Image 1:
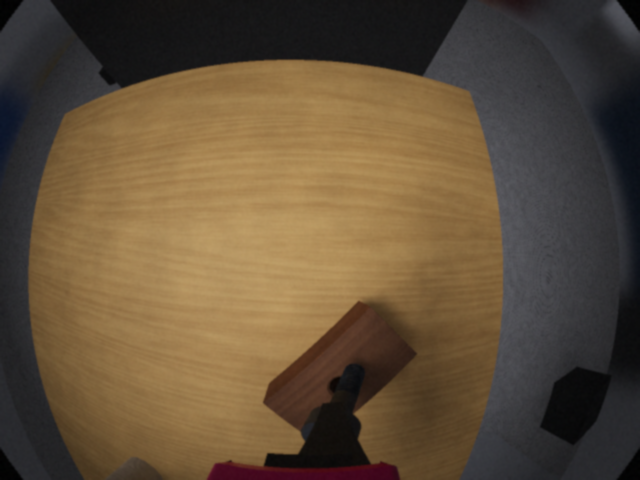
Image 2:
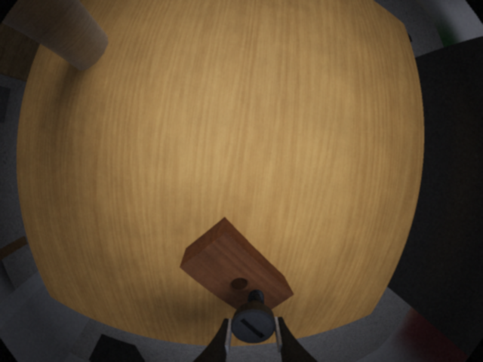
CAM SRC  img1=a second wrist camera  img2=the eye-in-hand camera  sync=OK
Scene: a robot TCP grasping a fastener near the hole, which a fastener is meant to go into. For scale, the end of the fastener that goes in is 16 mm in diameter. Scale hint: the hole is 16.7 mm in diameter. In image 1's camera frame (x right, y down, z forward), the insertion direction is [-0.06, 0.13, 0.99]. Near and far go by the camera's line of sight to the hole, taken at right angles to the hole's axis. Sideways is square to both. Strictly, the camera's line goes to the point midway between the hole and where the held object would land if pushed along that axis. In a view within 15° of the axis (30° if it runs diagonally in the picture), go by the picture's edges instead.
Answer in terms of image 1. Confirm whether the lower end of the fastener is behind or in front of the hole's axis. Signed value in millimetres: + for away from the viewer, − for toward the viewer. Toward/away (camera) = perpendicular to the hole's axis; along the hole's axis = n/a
-12.4
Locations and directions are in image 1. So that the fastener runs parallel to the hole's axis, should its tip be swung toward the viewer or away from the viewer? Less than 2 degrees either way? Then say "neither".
Away
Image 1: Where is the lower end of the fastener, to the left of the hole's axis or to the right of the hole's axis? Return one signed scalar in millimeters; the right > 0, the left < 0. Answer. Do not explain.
14.7
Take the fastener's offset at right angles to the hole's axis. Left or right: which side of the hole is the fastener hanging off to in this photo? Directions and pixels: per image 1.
right
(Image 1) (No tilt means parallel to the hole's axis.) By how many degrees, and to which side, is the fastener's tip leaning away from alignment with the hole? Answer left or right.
26.7 degrees, right
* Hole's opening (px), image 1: (340, 386)
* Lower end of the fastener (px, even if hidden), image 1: (355, 371)
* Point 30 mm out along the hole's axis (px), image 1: (346, 406)
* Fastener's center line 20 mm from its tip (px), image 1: (348, 388)
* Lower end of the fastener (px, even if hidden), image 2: (256, 295)
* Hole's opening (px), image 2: (239, 285)
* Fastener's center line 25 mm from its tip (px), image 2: (255, 305)
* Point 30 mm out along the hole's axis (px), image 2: (243, 306)
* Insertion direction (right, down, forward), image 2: [-0.12, -0.15, 0.98]
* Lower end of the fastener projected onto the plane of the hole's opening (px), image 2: (254, 291)
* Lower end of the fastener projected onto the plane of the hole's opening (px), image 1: (353, 367)
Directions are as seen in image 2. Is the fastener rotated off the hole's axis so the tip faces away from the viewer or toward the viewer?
Away
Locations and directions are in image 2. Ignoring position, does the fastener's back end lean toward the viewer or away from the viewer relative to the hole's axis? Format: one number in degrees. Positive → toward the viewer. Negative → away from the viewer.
26.2
